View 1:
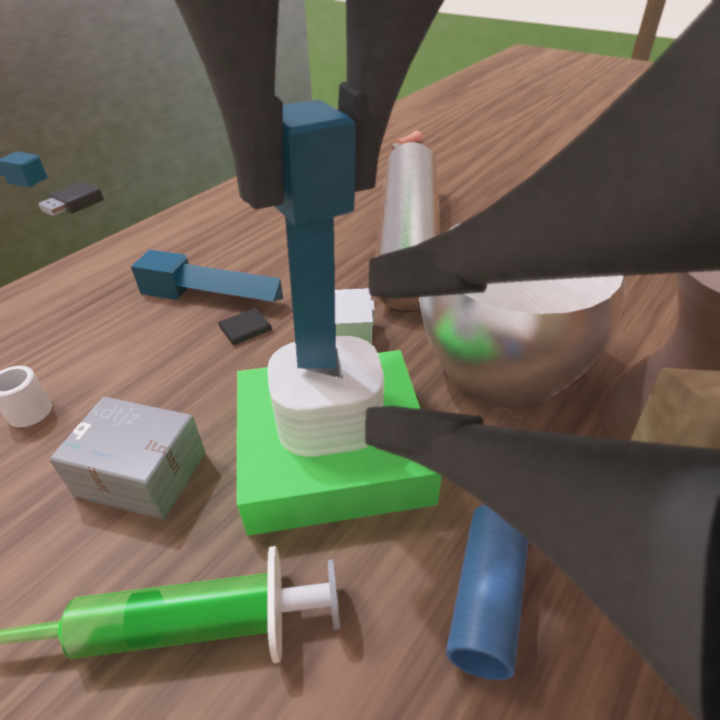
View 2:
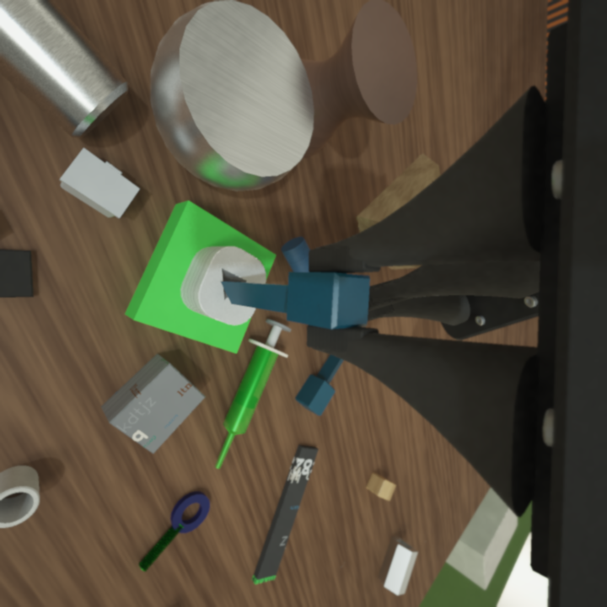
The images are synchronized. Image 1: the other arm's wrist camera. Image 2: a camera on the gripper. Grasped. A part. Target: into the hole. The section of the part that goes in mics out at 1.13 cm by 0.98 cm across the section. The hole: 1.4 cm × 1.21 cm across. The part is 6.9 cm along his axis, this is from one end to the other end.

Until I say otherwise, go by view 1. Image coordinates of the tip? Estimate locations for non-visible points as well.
(317, 361)
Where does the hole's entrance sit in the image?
(326, 364)
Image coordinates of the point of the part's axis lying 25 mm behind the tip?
(313, 290)
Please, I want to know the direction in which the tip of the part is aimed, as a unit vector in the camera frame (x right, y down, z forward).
[-0.02, 0.75, 0.66]
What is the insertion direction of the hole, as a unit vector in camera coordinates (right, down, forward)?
[0.03, 0.74, 0.67]
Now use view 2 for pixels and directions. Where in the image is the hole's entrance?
(231, 283)
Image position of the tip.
(231, 289)
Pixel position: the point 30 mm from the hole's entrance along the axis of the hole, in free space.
(270, 289)
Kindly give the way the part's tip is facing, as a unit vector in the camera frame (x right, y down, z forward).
[-0.66, -0.08, 0.75]
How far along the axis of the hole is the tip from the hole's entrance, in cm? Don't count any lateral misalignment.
0.19 cm
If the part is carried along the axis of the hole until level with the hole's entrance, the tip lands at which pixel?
(229, 288)
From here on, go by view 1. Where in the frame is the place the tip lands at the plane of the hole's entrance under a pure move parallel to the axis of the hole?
(317, 365)
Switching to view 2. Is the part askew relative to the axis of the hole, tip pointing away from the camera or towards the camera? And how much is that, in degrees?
0.5 degrees towards
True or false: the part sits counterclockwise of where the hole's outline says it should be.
True.
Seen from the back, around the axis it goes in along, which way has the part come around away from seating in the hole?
Counterclockwise
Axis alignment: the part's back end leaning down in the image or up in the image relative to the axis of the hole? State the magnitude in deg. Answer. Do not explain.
2.4 degrees up
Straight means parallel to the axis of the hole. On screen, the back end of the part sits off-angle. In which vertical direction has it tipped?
Up
